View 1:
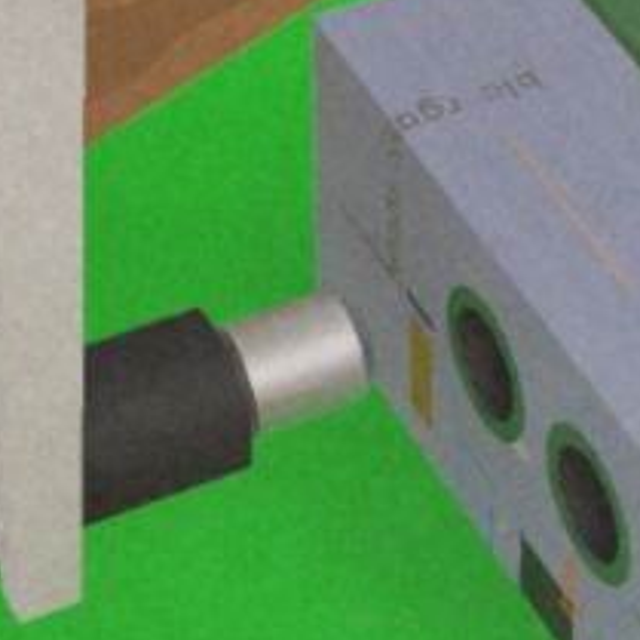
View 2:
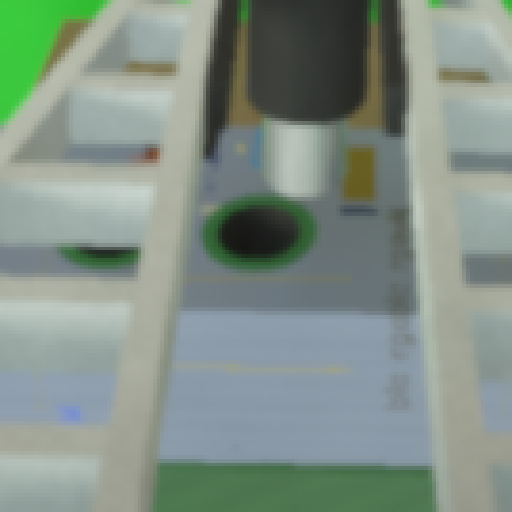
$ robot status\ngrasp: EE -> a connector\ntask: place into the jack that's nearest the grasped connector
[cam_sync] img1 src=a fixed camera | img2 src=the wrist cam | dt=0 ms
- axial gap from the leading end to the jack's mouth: 10 mm
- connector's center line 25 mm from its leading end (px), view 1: (108, 427)
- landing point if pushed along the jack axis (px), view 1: (454, 305)

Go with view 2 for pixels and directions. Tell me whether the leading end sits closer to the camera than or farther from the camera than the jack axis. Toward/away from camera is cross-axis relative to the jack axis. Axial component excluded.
closer

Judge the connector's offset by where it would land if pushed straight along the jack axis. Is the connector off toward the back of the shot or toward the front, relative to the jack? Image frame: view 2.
Toward the front

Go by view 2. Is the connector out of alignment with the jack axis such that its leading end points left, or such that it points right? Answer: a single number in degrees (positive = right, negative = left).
-3

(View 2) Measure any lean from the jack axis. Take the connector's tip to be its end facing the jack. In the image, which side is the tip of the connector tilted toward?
Left
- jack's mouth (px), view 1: (485, 364)
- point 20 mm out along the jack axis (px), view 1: (293, 436)
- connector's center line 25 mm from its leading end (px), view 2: (308, 15)
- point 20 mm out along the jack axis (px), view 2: (254, 108)
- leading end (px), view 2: (303, 182)
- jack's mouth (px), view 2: (259, 232)
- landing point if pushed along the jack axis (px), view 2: (304, 243)
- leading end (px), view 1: (359, 339)

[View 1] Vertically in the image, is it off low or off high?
High

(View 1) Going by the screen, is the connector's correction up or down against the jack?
The correction is down on the screen.

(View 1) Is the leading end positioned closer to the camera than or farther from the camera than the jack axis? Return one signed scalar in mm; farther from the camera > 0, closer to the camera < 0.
3

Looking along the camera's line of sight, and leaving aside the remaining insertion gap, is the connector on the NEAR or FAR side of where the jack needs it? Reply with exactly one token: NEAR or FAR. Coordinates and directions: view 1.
FAR
